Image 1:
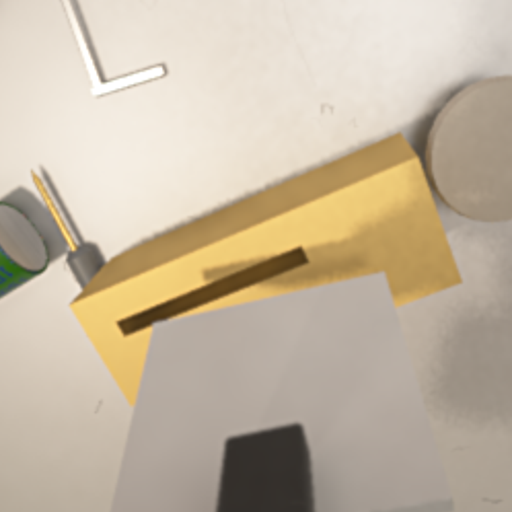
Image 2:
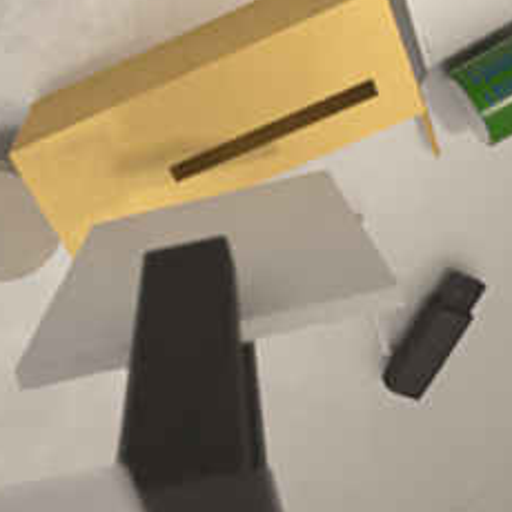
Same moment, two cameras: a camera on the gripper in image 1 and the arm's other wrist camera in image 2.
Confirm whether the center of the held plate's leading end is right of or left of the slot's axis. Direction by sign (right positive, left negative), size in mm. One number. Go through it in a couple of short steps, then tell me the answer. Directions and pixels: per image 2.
Leading end at (209, 203), slot at (272, 131)
Gap along the axis ≈ 24.5 mm
Pushed straight in, it lands at (202, 160)
Its miss has a component of 74.7 px left
Scale that way ≈ 3.84 px/mm
Offset = 74.7 / 3.84 = 19.5 mm
Final answer: -19.5
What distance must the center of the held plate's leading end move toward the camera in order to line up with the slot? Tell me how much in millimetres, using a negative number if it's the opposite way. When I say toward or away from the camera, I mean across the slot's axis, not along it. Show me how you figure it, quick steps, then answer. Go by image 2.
Image 2: leading end at (209, 203), slot at (272, 131)
Image 1: leading end at (268, 303), slot at (209, 293)
Let g be the gap along the axis, d the offset away from image 2's camera, and s the offset to the right in image 2
s ≈ -19.4 mm
In image 2 it looks 9.6 mm out along the axis: 0.4 g + 0.91 d + 0.12 s = 9.6
In image 1 it looks -3.1 mm out along the axis: 0.4 g - 0.71 d + 0.58 s = -3.1
Solving: g = 24.5 mm, d = 2.3 mm
Final answer: 2.3
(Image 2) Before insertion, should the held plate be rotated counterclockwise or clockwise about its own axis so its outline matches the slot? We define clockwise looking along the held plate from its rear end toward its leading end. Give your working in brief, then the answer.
Across its leading end, its midline runs from (94, 230) to (328, 175)
Matched to the slot, that would run from (101, 249) to (321, 155)
So it's rolled about 10° clockwise
Final answer: Counterclockwise
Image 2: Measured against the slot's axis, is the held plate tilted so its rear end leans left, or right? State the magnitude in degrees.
Left, 2°
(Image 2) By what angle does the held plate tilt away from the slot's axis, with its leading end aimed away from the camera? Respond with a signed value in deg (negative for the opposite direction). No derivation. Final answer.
11
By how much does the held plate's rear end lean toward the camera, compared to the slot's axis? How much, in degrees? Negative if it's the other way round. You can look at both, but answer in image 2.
11
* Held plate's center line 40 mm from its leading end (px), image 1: (270, 421)
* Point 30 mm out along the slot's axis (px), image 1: (189, 340)
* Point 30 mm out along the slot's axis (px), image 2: (293, 181)
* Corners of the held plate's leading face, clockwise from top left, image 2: (92, 223), (326, 168), (330, 182), (96, 237)
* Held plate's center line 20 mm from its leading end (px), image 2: (209, 232)
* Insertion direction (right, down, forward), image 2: [-0.06, -0.37, 0.93]
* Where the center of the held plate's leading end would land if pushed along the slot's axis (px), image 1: (275, 268)
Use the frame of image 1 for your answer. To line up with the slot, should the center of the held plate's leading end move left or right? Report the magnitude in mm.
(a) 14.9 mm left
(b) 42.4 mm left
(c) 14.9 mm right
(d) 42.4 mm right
a
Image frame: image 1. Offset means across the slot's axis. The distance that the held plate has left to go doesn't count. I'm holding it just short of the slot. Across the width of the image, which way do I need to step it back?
To the left.
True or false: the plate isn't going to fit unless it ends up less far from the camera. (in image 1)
False
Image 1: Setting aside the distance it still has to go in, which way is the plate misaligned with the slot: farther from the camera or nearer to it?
Nearer
